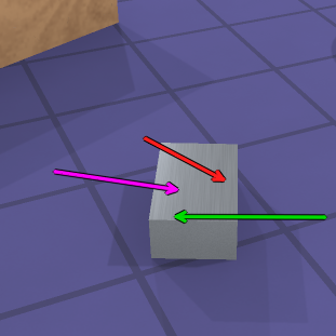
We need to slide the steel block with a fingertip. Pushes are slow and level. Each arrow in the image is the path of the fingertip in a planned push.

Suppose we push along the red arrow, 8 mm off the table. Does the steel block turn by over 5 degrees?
Yes
